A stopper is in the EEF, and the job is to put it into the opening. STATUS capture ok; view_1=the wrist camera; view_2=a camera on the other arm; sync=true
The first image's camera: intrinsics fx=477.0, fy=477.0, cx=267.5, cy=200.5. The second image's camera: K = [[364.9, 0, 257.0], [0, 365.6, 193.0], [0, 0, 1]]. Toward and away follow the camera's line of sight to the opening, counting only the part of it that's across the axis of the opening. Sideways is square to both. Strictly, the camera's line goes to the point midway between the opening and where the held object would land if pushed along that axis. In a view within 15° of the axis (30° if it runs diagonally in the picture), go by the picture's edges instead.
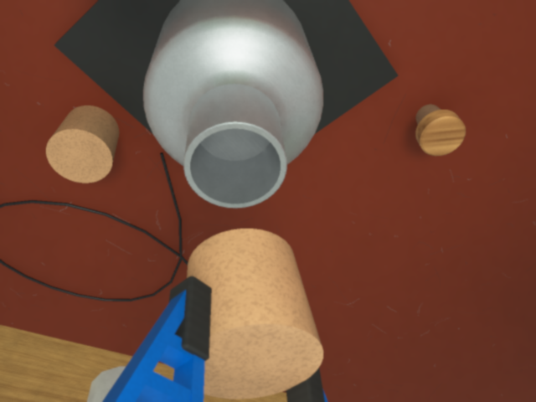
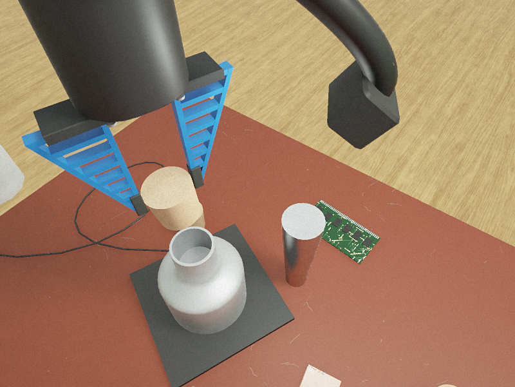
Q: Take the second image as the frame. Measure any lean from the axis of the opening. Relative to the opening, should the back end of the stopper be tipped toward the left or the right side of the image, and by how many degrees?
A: Toward the right side, 6 degrees
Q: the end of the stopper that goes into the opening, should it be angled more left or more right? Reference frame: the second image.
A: left
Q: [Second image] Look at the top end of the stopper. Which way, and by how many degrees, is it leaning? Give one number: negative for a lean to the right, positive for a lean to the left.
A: +6°
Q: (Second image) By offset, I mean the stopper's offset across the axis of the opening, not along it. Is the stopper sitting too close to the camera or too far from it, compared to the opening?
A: Too close
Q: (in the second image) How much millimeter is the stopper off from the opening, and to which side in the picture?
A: 0.7 mm to the left
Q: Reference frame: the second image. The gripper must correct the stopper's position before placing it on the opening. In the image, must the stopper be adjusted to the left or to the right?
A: To the right
